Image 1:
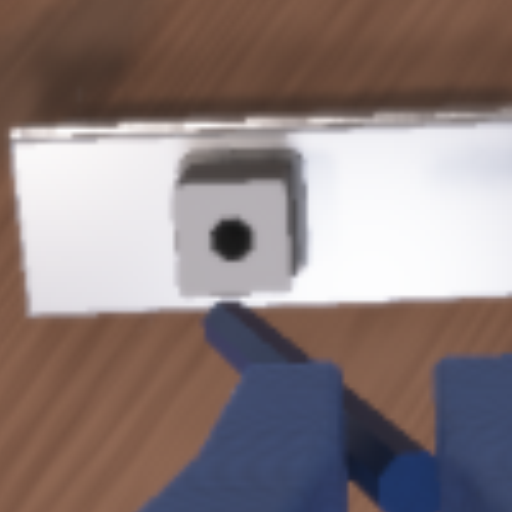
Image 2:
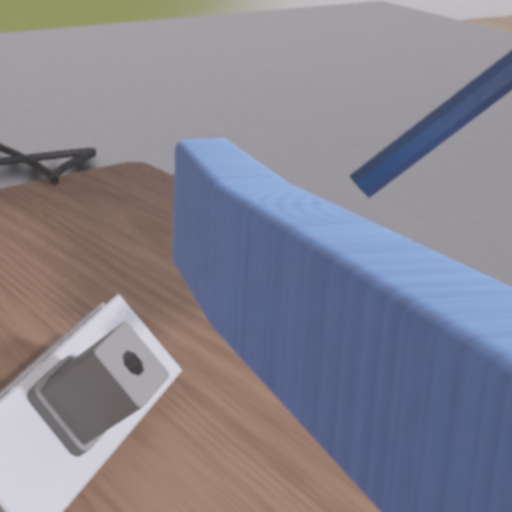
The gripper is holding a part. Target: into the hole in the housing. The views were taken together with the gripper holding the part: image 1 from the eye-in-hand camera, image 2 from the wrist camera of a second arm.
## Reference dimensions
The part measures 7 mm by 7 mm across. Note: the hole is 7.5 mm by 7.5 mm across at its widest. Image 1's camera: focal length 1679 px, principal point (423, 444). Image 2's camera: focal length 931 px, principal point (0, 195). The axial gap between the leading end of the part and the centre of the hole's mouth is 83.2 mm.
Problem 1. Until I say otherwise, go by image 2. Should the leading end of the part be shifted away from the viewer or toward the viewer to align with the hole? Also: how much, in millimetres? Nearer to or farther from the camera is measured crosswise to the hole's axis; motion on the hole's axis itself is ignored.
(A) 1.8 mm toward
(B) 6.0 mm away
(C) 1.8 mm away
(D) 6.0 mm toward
D
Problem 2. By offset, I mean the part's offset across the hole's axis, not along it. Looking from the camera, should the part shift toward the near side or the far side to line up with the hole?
Near side
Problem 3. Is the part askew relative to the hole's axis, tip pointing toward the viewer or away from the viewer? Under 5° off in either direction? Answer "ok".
Toward
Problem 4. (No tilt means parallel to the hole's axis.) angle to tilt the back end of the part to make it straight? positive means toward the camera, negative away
+17°
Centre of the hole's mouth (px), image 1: (232, 239)
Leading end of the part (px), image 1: (229, 325)
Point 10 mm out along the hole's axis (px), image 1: (227, 249)
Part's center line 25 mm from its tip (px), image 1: (276, 367)
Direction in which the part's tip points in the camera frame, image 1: [-0.33, -0.26, 0.91]
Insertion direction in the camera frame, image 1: [-0.03, -0.29, 0.96]
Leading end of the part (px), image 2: (359, 186)
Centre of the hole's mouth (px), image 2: (133, 362)
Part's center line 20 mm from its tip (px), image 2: (430, 132)
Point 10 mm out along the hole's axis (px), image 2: (156, 346)
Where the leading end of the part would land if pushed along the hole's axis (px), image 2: (136, 345)
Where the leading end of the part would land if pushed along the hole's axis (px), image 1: (266, 223)
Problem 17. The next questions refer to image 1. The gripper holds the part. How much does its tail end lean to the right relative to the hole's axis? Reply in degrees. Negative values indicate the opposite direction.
18
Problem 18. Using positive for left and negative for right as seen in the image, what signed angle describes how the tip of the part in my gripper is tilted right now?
18°
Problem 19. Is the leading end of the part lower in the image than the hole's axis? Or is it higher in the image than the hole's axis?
Higher
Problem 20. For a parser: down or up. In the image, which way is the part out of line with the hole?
up
